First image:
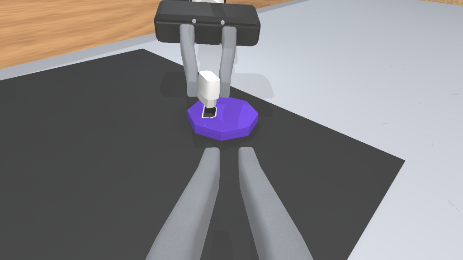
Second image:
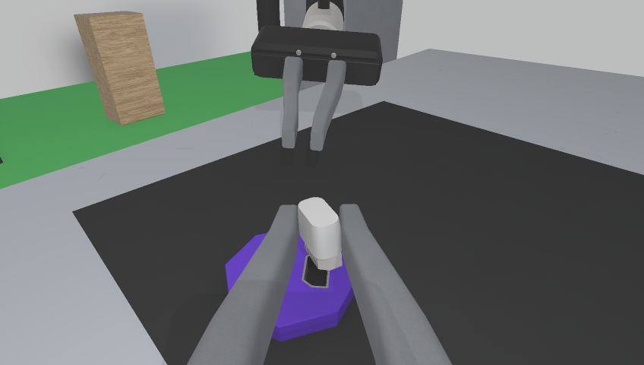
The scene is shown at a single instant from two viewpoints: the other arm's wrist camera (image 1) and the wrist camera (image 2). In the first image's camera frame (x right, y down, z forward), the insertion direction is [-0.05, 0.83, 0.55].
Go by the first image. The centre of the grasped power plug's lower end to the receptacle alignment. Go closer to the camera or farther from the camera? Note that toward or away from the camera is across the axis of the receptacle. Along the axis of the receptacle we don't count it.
Closer

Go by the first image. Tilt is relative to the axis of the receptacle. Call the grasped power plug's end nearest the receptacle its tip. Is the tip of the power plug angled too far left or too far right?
Too far left

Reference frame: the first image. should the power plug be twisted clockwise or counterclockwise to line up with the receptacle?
clockwise

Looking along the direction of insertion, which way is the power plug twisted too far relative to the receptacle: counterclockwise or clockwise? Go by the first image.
counterclockwise

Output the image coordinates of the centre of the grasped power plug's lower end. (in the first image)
(207, 102)

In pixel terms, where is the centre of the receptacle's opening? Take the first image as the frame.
(209, 111)

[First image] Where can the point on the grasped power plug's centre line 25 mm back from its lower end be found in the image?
(209, 78)

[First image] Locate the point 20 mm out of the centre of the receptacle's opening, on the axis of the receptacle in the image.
(209, 93)

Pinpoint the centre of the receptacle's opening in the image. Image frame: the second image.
(316, 268)

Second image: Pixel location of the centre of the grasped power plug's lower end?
(321, 255)

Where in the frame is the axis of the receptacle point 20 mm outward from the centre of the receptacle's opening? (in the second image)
(316, 239)

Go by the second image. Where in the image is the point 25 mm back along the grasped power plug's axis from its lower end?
(318, 215)

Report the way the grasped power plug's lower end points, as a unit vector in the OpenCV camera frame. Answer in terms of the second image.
[0.07, 0.86, 0.50]

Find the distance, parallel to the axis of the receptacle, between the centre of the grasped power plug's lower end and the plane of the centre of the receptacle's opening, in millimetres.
10.2 mm

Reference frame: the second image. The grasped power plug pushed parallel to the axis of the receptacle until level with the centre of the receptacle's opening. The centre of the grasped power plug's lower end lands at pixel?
(321, 270)

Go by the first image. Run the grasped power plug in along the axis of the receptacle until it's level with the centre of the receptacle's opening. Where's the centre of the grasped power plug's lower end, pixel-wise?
(207, 110)

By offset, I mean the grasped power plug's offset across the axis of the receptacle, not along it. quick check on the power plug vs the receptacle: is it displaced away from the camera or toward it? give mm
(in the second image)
toward the camera, 1.2 mm
